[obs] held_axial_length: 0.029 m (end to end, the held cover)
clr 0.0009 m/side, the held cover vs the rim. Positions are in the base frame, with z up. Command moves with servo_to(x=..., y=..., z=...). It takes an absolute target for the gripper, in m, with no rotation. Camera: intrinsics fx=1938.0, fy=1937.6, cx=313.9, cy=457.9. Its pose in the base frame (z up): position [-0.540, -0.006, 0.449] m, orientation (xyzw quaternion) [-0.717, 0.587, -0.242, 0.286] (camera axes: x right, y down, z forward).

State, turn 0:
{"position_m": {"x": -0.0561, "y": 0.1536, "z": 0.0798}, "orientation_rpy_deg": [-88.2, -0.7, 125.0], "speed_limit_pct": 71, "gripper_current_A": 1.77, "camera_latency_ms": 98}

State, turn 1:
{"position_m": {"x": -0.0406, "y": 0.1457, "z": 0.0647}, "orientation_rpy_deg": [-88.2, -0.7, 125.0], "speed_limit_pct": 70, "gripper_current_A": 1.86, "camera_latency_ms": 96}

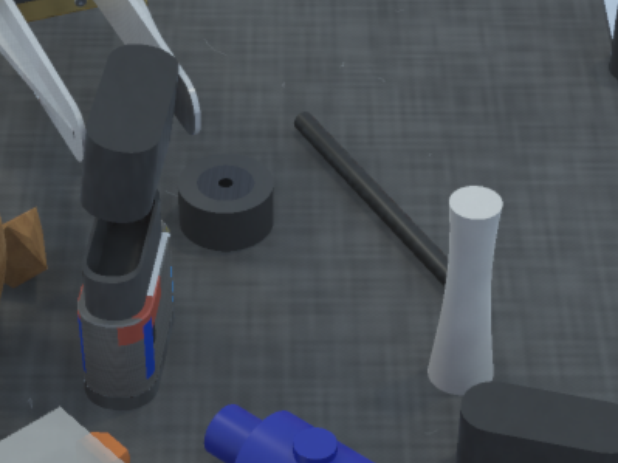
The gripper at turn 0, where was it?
{"x": -0.0561, "y": 0.1536, "z": 0.0798}
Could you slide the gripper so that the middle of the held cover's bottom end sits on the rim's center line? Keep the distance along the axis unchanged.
servo_to(x=-0.0553, y=0.1442, z=0.0647)
